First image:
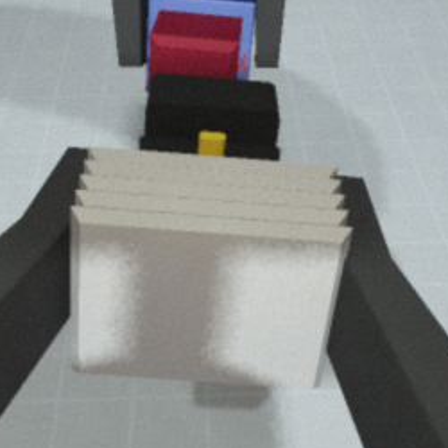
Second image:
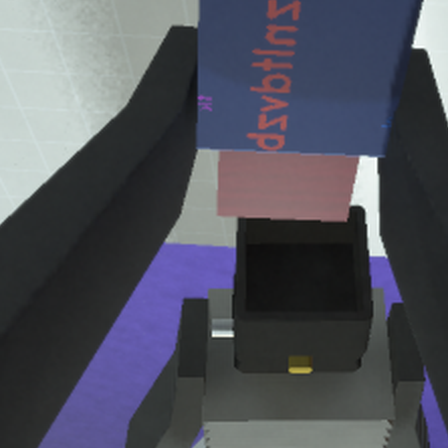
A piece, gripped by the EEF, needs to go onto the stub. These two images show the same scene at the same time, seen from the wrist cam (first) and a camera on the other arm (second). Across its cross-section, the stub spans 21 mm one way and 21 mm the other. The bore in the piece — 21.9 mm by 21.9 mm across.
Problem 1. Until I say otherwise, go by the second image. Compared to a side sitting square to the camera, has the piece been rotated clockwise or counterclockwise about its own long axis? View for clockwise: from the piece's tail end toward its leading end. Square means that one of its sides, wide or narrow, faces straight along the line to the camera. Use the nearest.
clockwise
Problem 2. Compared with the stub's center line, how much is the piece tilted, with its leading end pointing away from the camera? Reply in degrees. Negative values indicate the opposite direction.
-1.5
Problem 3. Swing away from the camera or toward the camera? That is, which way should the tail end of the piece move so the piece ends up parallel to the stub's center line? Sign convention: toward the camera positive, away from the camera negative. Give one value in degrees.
1.5
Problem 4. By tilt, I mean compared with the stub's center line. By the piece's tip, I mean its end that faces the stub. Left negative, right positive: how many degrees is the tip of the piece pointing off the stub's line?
-3.0°
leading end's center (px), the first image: (209, 132)
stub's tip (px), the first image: (191, 83)
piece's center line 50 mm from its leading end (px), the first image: (204, 279)
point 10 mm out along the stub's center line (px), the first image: (187, 100)
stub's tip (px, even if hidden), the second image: (281, 174)
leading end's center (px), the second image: (302, 259)
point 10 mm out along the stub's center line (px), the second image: (277, 208)
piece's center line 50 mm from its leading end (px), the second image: (296, 375)
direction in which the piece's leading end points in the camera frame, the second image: [0.03, -0.68, -0.73]
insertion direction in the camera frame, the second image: [0.08, -0.69, -0.72]
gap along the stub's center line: 26 mm
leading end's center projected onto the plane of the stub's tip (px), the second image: (315, 177)
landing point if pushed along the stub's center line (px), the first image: (216, 84)
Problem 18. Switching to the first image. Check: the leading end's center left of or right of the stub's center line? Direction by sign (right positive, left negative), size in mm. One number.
6
